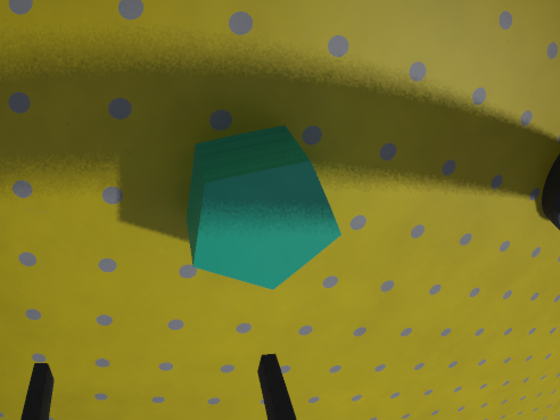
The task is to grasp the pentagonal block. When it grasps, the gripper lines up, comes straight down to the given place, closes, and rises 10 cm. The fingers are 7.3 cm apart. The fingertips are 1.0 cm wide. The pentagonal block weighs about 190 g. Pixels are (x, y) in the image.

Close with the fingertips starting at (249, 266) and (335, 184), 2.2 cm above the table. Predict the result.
It's held firmly, and lifts cleanly.
